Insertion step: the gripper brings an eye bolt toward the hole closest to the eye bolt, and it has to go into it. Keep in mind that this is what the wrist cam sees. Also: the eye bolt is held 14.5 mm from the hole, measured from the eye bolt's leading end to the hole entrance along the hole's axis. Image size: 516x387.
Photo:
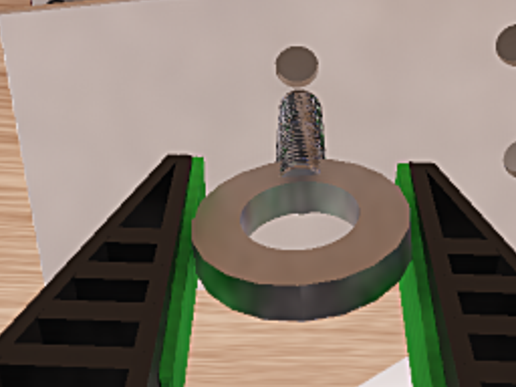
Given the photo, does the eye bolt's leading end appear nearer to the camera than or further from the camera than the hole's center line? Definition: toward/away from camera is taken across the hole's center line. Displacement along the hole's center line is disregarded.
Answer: further
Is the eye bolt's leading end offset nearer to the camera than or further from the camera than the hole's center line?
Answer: further
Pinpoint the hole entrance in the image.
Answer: (296, 66)
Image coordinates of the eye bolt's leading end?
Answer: (300, 108)
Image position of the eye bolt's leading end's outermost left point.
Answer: (279, 109)
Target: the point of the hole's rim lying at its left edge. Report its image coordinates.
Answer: (275, 67)
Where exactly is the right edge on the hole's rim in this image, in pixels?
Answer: (318, 66)
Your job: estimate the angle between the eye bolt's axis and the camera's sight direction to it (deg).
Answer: 24 degrees
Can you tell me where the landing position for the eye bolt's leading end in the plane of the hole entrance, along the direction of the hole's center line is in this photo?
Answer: (299, 78)
